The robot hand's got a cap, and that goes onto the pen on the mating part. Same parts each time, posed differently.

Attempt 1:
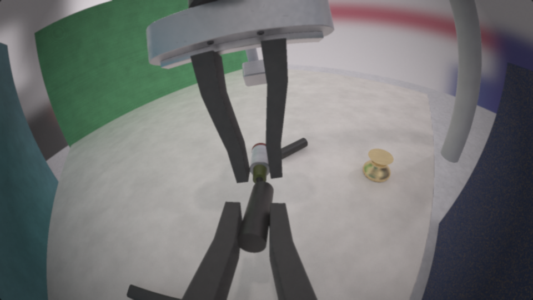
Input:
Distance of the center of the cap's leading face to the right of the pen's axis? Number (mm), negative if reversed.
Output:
+3.2

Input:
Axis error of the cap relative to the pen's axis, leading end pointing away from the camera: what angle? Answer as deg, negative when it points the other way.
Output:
+10.2

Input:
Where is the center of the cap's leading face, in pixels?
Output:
(263, 190)

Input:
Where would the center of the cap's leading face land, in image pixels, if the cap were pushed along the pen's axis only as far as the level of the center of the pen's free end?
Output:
(263, 187)

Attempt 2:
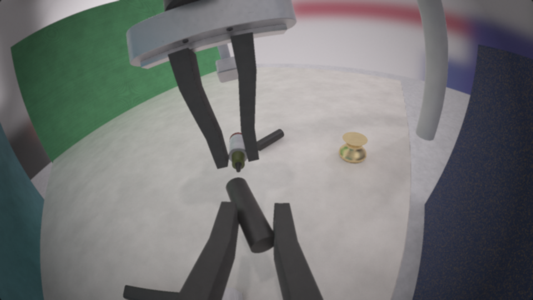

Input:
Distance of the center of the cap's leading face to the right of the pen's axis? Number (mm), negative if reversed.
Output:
-1.8

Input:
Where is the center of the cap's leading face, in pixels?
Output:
(236, 185)

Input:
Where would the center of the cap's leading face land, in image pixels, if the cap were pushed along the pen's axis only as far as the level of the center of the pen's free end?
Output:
(236, 170)

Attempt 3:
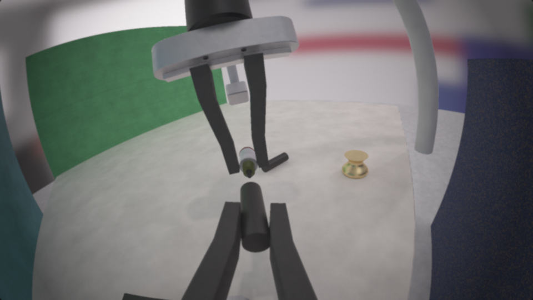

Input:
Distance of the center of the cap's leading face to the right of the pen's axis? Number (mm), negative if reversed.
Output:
-0.2

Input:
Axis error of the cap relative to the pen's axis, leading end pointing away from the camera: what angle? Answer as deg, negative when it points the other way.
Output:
-0.1

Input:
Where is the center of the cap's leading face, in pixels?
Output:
(250, 190)

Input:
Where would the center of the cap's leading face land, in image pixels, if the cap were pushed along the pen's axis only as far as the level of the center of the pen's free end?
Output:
(249, 176)

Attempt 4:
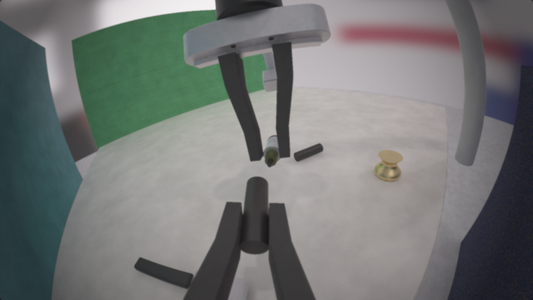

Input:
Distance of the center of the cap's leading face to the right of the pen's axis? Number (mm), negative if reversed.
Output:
-5.3

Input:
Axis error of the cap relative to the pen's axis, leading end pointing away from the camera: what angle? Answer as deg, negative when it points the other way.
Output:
-4.5

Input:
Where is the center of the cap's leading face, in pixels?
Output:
(257, 184)

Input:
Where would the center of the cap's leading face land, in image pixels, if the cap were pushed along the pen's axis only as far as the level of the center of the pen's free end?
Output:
(263, 164)

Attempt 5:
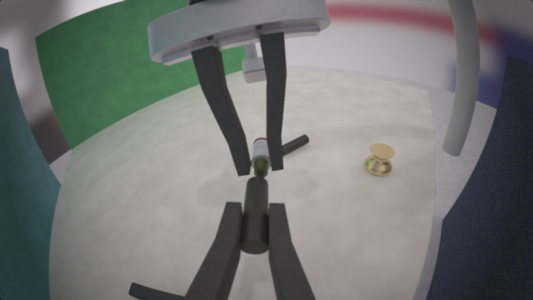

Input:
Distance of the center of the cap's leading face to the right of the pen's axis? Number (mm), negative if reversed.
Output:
-2.2

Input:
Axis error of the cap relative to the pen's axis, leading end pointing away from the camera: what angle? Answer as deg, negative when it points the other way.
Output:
0.0

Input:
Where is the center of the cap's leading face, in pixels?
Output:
(257, 184)

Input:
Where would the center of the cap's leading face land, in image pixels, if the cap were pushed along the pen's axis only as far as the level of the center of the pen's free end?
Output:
(257, 179)

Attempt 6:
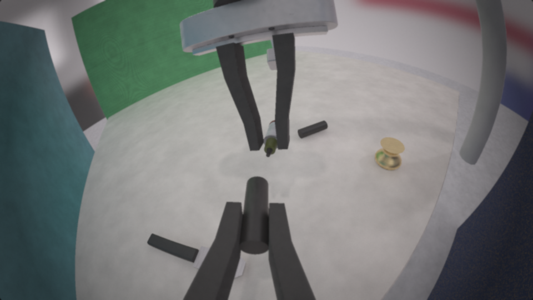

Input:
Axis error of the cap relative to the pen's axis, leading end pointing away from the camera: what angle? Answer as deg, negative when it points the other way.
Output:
+8.8

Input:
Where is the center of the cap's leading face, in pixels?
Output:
(257, 184)

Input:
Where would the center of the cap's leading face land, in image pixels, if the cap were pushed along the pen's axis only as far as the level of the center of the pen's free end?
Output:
(268, 151)

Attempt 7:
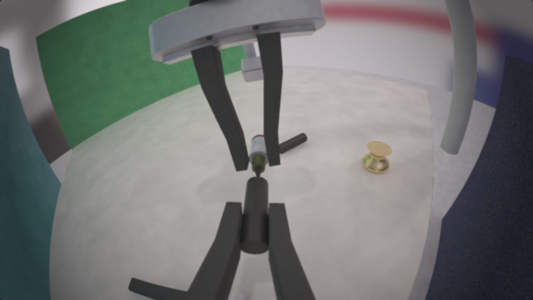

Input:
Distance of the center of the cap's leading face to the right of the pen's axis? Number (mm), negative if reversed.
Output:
0.0

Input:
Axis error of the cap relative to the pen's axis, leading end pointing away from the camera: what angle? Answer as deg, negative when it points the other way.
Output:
0.0

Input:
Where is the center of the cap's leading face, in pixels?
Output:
(257, 184)

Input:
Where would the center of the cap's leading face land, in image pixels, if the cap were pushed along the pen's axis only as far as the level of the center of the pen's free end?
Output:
(258, 174)

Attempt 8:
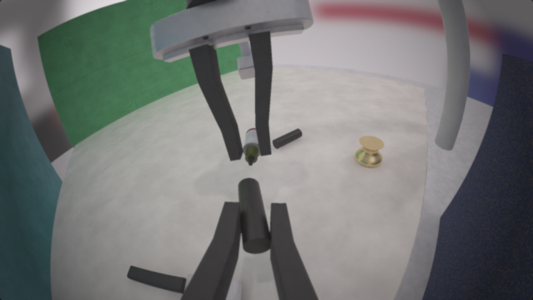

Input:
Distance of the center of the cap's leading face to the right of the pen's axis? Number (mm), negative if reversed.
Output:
+0.5

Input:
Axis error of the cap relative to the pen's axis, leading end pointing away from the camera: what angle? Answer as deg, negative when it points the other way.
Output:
+4.5

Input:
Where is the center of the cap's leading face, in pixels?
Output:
(248, 186)

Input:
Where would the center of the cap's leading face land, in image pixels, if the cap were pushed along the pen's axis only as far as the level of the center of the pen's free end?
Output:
(250, 166)
